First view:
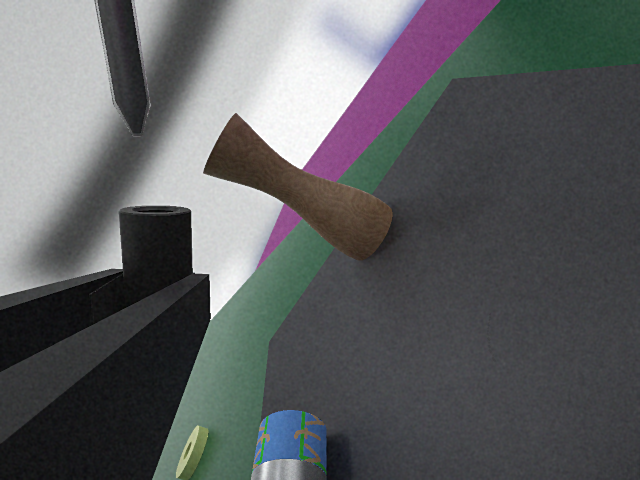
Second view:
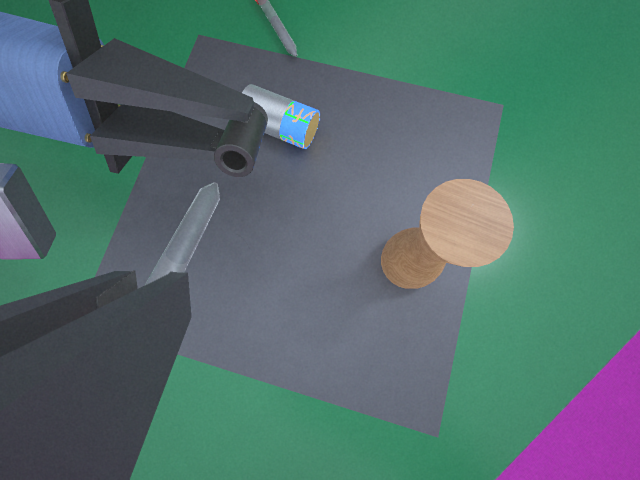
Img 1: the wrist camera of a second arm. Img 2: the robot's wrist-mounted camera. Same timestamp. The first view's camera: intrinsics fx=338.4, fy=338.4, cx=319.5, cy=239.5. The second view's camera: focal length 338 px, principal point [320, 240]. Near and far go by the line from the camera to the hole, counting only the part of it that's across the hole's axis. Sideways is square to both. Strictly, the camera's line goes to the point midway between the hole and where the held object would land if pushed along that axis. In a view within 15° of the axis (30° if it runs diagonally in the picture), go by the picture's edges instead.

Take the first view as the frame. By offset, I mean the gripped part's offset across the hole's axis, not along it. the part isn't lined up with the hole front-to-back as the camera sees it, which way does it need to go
back, away from the camera
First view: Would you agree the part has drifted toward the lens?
Yes
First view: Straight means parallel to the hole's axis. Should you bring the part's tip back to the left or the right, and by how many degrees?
The left, 5.9°
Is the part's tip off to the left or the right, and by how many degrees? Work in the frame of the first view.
The right, 5.9°
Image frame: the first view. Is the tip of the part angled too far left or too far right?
Too far right
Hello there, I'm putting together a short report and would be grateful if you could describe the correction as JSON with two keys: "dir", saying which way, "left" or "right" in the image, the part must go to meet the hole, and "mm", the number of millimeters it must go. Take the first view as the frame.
{"dir": "right", "mm": 4.0}
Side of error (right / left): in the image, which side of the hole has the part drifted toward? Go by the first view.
Left
